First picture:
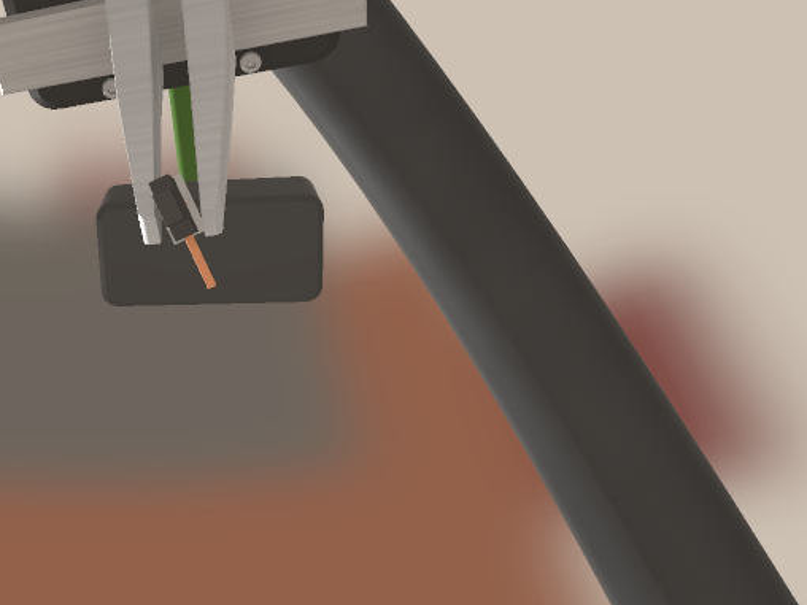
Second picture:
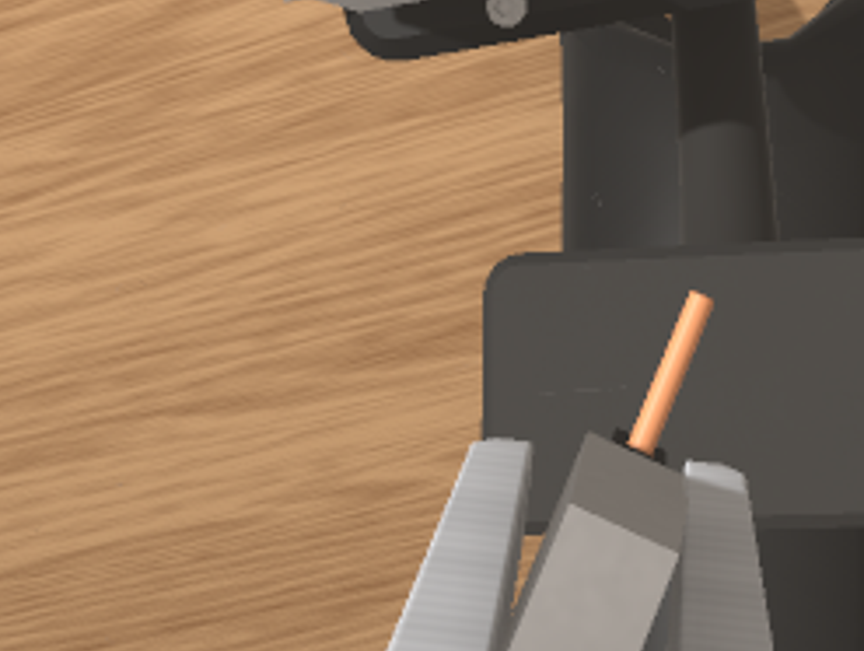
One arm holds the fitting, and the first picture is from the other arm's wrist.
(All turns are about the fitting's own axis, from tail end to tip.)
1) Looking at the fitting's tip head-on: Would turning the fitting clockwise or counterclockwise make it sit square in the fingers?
clockwise
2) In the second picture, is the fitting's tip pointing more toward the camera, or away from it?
away
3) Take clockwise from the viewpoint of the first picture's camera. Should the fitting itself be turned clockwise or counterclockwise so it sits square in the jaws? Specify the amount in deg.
17° clockwise
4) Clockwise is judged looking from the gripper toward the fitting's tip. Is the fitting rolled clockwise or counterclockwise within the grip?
clockwise
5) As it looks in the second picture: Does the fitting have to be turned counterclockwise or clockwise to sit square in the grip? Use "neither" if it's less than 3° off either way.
counterclockwise
